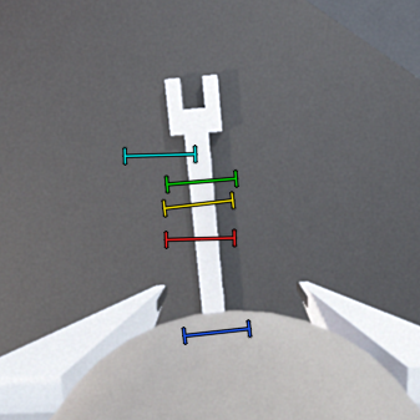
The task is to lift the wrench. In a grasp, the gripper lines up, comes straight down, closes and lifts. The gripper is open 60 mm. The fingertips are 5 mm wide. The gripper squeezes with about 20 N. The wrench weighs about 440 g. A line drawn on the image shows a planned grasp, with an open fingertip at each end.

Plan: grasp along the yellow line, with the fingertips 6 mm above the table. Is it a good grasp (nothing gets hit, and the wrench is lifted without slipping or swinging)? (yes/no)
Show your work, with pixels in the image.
Open fingertips: (164, 208) and (232, 200)
Way in: clear.
The fingers overlap it by 6 mm from their tips.
Width at the pads: 18 mm
Once gripped, the pads press on it head-on.
Weight: about 440 g
Center of mass: (203, 204), 0 mm horizontally from the middle of where it's gripped
The pads can hold that.
Answer: yes
